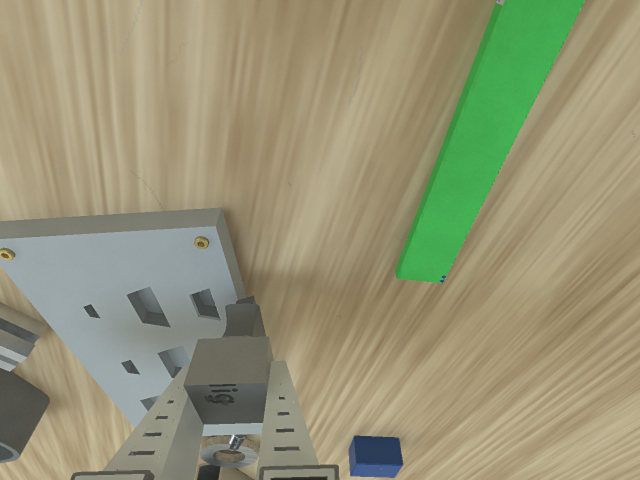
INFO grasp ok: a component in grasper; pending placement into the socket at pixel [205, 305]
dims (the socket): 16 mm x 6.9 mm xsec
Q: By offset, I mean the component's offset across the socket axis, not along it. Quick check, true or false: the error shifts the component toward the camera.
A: True

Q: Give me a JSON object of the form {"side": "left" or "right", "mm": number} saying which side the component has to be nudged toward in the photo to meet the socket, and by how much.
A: {"side": "left", "mm": 14.9}
